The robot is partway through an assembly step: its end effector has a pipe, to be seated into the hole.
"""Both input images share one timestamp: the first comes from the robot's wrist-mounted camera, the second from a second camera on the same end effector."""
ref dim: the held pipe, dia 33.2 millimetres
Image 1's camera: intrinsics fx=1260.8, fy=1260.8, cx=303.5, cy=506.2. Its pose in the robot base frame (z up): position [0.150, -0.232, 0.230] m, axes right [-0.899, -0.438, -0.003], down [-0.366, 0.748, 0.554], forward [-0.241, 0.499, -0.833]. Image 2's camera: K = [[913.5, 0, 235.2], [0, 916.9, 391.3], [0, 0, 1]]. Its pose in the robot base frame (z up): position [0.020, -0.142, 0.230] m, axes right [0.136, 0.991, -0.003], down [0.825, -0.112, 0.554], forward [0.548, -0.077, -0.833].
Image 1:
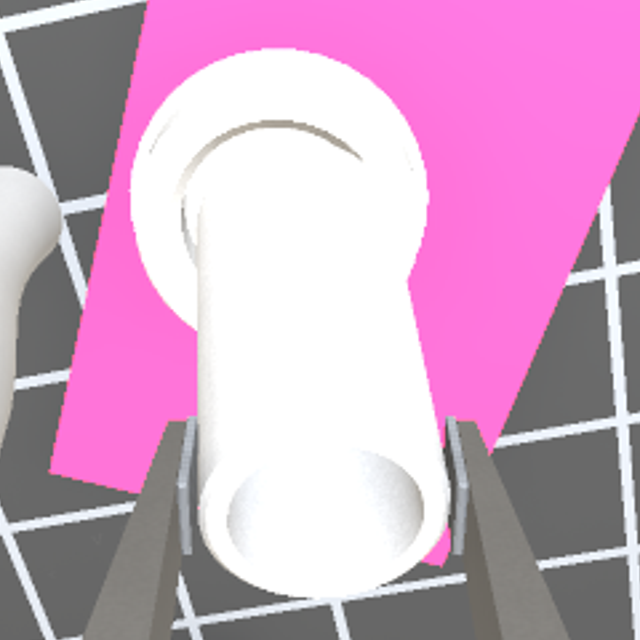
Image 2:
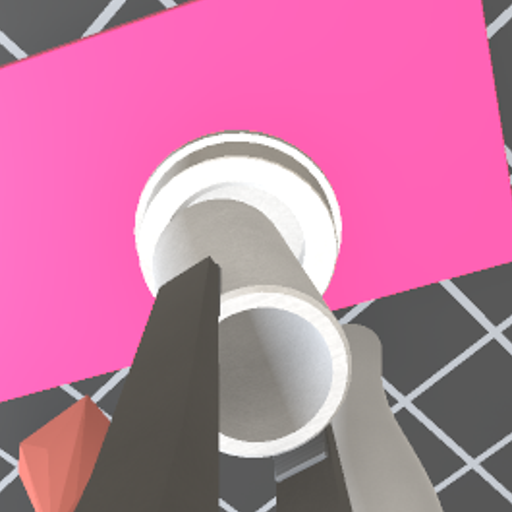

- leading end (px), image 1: (295, 230)
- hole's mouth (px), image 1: (277, 228)
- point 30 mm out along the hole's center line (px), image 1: (273, 299)
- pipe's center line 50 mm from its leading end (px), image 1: (315, 424)
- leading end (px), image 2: (220, 266)
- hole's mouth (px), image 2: (238, 253)
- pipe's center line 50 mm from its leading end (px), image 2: (247, 339)
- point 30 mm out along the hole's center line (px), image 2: (238, 310)
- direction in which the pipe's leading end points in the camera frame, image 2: [-0.12, -0.41, 0.91]
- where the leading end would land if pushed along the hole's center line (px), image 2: (220, 250)
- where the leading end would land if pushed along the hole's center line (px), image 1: (295, 211)
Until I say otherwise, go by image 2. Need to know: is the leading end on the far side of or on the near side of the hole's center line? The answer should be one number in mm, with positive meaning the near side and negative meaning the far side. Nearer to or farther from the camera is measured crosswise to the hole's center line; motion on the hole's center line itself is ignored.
0.7
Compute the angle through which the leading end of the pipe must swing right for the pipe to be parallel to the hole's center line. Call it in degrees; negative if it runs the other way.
7
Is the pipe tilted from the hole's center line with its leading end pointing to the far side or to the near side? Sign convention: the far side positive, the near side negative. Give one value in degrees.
10
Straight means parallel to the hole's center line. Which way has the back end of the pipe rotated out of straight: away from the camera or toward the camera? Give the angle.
Toward the camera, 10°
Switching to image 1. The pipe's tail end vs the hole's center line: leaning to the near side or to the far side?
far side
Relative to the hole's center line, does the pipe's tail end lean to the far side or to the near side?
far side
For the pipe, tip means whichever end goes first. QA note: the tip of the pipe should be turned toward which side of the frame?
Right
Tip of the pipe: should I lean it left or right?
Right.
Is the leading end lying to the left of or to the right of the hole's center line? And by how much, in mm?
right, 3.0 mm
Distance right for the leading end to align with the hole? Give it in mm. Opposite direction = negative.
-3.0
